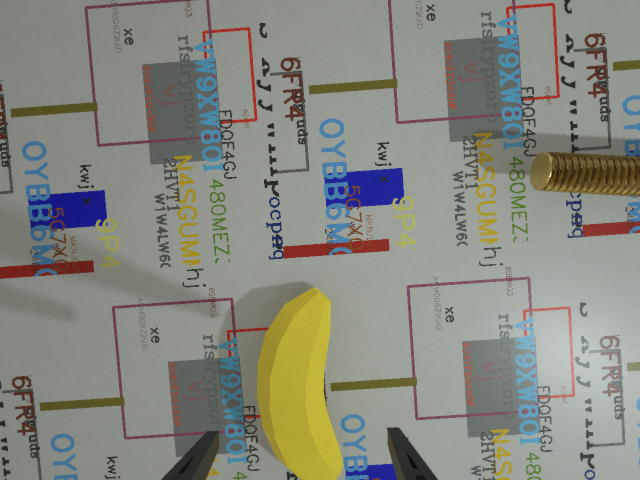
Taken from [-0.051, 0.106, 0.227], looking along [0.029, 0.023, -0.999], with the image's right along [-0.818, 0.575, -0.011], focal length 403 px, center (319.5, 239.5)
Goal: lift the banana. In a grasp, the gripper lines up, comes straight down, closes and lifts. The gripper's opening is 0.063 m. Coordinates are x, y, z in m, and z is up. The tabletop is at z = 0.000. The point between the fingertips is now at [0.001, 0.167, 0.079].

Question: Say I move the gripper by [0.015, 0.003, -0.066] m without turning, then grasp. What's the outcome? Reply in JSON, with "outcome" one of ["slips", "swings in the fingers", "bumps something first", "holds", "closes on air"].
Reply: {"outcome": "holds"}
